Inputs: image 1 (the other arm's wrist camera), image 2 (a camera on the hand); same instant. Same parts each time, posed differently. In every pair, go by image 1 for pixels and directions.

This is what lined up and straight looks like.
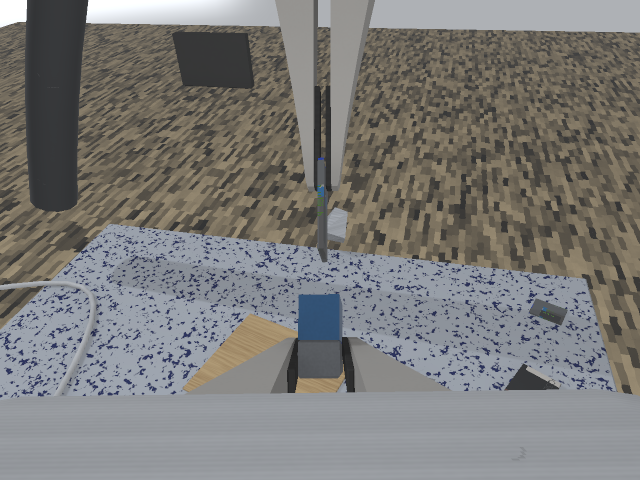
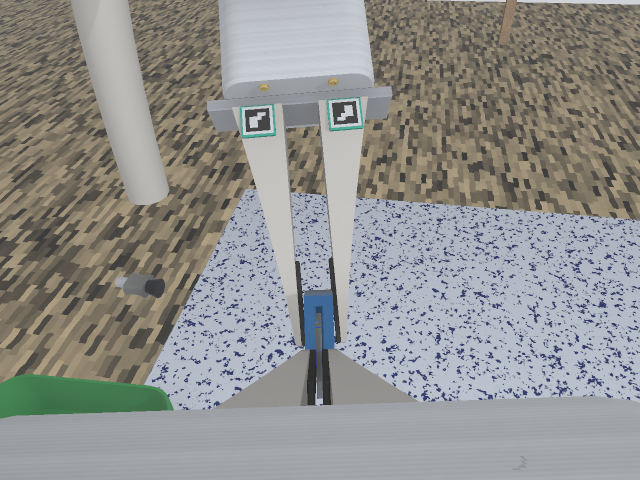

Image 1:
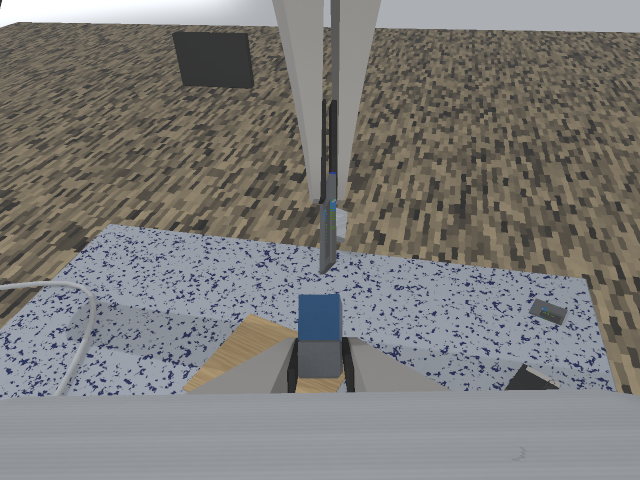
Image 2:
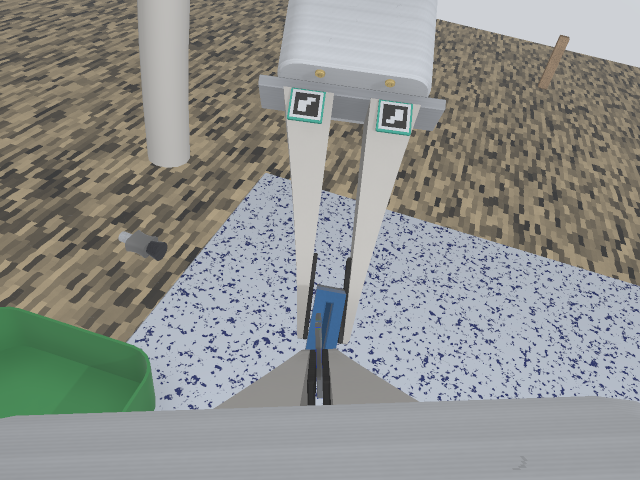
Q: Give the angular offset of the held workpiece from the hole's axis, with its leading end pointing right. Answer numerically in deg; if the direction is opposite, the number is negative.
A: 0.0
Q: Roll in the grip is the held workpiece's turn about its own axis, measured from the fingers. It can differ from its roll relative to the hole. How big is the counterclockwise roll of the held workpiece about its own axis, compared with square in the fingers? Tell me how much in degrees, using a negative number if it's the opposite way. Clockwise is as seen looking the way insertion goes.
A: 0.0
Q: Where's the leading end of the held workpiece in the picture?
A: (327, 269)
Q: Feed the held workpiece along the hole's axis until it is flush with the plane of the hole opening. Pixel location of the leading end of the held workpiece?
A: (327, 301)

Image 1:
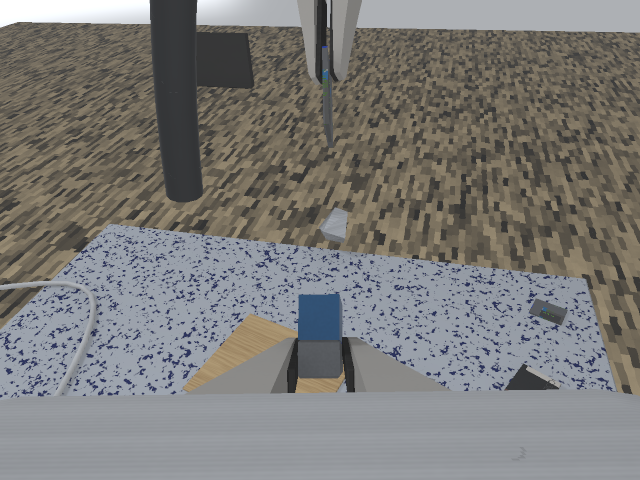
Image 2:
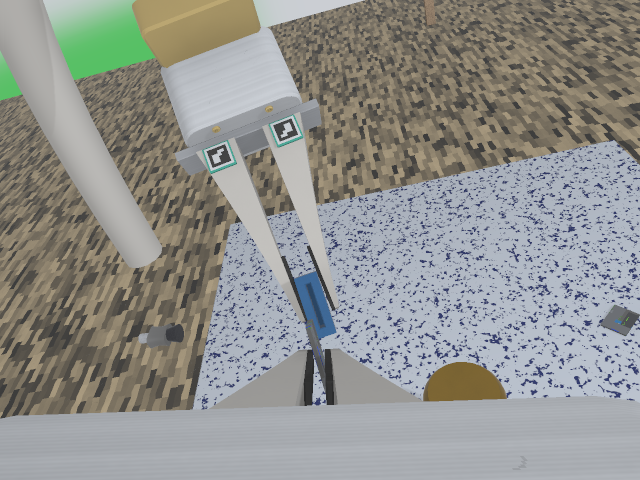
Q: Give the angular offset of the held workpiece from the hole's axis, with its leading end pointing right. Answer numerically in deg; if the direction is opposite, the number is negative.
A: 1.1
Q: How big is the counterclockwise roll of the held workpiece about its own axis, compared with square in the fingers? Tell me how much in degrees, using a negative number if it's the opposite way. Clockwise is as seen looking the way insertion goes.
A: 15.5
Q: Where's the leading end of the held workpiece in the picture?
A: (328, 136)
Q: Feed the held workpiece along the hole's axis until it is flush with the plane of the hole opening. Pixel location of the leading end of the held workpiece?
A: (328, 303)

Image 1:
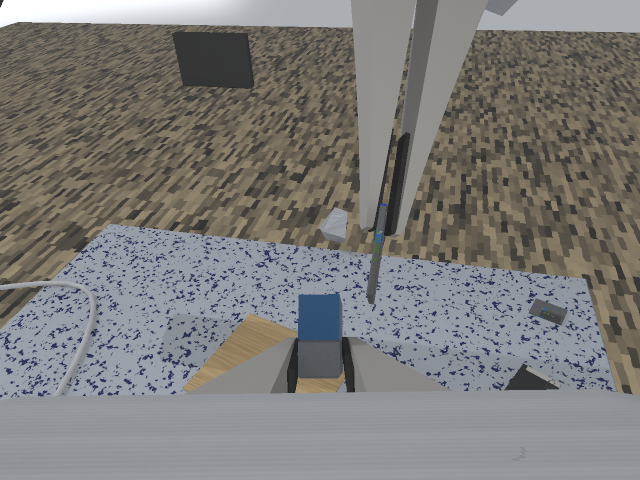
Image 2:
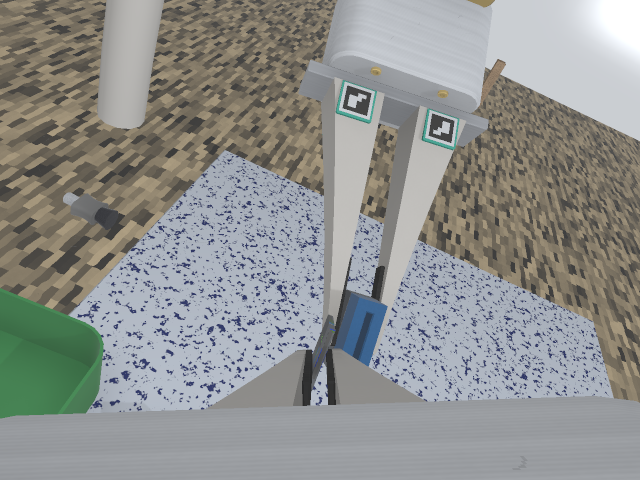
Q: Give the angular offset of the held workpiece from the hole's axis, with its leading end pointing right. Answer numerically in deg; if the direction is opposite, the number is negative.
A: -9.9
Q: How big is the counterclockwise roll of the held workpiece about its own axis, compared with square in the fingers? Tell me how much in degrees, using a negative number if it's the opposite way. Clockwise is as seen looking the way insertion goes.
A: -23.2
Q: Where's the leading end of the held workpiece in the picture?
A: (370, 300)
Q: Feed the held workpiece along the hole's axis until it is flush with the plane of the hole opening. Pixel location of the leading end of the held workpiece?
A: (370, 301)
